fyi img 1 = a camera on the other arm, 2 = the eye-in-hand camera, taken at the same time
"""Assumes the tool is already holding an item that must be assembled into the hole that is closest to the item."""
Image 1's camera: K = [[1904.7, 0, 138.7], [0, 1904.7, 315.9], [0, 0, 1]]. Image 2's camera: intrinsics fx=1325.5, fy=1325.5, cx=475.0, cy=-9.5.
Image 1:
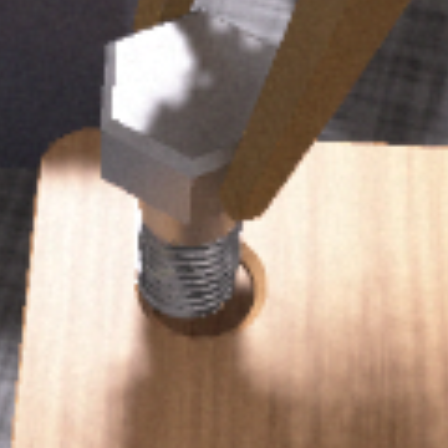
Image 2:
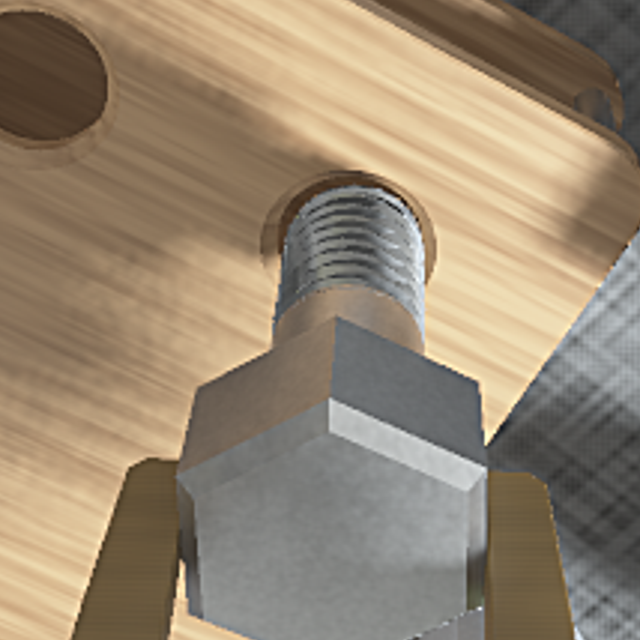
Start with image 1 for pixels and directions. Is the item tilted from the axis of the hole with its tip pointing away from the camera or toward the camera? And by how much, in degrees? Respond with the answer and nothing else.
2 deg toward

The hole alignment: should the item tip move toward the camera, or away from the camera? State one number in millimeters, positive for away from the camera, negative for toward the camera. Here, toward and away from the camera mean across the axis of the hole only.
0.3

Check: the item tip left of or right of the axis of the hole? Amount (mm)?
2.3 mm left

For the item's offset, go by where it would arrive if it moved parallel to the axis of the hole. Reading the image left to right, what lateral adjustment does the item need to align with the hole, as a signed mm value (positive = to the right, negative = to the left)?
+2.3 mm

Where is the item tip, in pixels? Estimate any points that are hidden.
(186, 277)

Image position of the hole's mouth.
(201, 284)

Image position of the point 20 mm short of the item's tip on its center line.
(190, 204)

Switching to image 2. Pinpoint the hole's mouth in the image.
(348, 248)

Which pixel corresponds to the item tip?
(355, 242)

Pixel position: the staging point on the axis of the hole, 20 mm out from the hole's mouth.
(333, 350)

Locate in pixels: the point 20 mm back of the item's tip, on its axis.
(347, 347)

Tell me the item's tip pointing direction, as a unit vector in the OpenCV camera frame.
[-0.05, -0.35, 0.93]

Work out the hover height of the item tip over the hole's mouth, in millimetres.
2.1

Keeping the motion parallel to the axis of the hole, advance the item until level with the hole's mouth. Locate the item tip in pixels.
(356, 232)

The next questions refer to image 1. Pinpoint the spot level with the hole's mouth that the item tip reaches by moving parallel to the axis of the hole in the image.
(186, 284)
